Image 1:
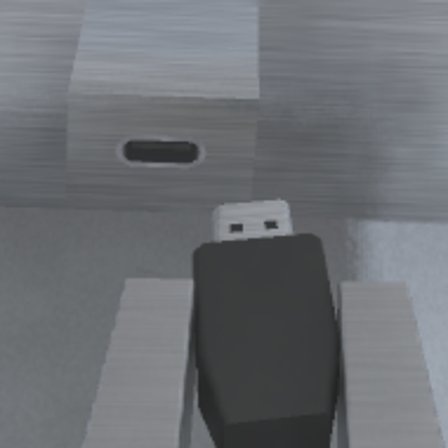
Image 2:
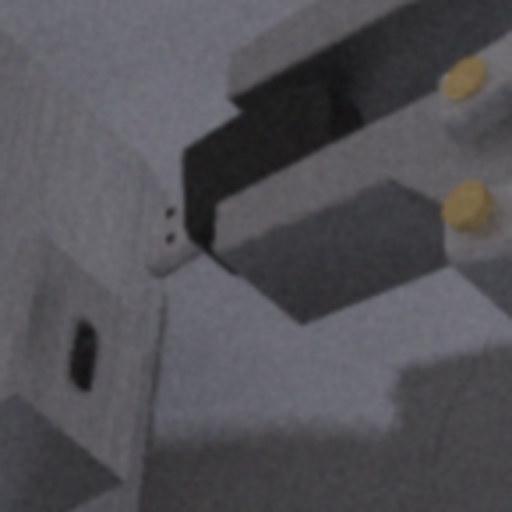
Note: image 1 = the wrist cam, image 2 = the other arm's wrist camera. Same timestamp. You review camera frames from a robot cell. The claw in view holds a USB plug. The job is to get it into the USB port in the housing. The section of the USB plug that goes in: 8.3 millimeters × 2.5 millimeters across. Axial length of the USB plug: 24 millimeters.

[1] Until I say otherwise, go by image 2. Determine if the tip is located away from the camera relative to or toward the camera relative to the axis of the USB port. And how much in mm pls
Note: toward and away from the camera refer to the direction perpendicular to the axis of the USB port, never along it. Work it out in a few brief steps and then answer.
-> Image 2: tip at (152, 248), USB port at (84, 356)
Image 1: tip at (250, 209), USB port at (161, 151)
Let g be the gap along the axis, d the offset away from image 2's camera, and s the offset downward in image 2
s ≈ -6.0 mm
In image 2 it looks 10.8 mm out along the axis: 0.85 g + 0.53 d + 0.01 s = 10.8
In image 1 it looks 10.2 mm across the axis (right is positive): 0.83 d - 0.55 s = 10.2
Solving: g = 7.6 mm, d = 8.3 mm
So: Away, 8.3 mm

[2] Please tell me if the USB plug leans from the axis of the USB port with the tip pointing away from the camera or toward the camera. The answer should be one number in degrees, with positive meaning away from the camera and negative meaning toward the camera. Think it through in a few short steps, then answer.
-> If it were straight, the USB plug would be seen about 60° from end-on
It's seen about 64° from end-on
Its back end leans 64 - 60 = 4° away from the camera, so its tip points toward the camera
So: -4

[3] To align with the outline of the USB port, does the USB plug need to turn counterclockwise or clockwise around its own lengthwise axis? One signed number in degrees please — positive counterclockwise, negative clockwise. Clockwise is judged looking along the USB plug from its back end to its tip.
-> -3
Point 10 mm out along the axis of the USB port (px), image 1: (153, 225)
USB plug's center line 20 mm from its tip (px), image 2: (312, 149)
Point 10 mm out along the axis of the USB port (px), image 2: (163, 313)
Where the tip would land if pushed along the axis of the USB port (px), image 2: (94, 280)
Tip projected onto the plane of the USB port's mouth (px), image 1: (250, 154)
